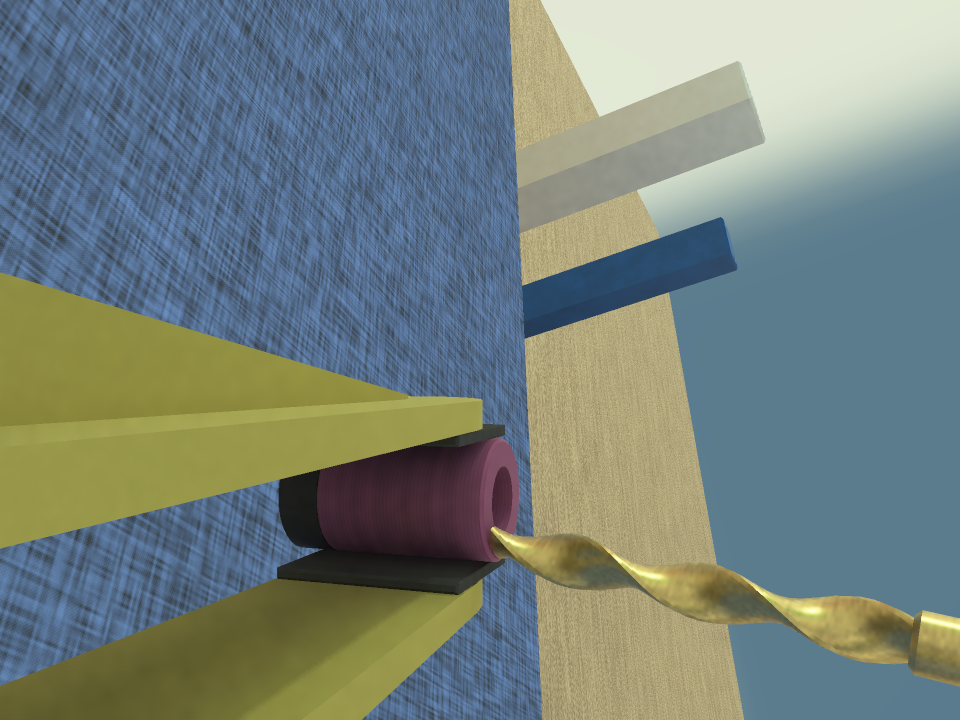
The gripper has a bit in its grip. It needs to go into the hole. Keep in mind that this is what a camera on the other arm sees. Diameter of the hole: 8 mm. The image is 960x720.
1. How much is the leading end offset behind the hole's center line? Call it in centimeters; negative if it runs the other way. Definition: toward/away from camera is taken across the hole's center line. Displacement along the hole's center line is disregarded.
-0.2

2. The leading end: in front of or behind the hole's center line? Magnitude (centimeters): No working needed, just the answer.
In front, 0.2 cm

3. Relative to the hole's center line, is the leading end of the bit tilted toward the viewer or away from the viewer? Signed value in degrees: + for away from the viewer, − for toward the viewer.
8

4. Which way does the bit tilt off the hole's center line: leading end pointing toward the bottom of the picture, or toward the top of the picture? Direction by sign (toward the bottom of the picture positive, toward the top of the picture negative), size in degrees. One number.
-8

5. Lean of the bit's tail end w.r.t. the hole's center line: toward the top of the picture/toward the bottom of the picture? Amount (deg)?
Down, 8°

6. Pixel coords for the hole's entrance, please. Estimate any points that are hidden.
(502, 499)

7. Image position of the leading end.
(497, 542)

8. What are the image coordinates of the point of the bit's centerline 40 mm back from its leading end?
(867, 630)

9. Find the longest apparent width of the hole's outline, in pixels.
67 px

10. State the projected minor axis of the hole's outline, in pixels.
20 px

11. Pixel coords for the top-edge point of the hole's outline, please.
(504, 466)

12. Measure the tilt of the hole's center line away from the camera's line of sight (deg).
73°

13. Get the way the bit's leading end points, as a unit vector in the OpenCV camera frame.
[-0.87, -0.12, 0.47]

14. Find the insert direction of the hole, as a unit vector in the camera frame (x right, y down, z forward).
[-0.95, 0.00, 0.33]

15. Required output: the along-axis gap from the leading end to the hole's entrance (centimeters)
0.0 cm

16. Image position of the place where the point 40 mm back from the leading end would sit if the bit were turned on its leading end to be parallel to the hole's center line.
(871, 568)

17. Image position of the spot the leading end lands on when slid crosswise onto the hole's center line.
(506, 500)

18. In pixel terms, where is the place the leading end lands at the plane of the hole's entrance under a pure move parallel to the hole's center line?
(494, 542)
